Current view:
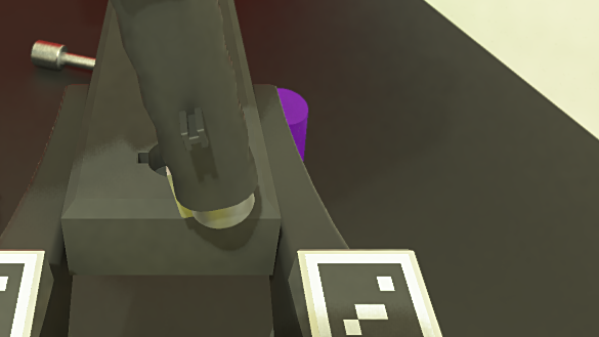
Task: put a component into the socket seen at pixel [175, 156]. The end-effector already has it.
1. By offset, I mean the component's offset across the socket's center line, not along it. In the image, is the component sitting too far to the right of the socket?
Yes
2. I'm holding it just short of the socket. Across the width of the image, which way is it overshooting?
To the right.
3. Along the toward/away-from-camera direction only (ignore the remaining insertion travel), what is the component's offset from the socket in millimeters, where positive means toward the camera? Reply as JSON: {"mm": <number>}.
{"mm": 13.4}
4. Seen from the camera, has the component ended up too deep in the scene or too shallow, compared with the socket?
Too shallow
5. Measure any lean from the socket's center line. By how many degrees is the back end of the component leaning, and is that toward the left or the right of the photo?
14°, toward the left.
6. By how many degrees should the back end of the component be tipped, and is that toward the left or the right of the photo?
14°, toward the right.
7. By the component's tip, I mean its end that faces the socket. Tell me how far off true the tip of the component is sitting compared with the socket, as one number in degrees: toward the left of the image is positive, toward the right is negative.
-14°
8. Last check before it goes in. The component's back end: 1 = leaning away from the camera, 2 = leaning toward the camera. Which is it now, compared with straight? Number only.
2
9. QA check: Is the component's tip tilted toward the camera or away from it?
The tip is tilted 2° away from the camera.
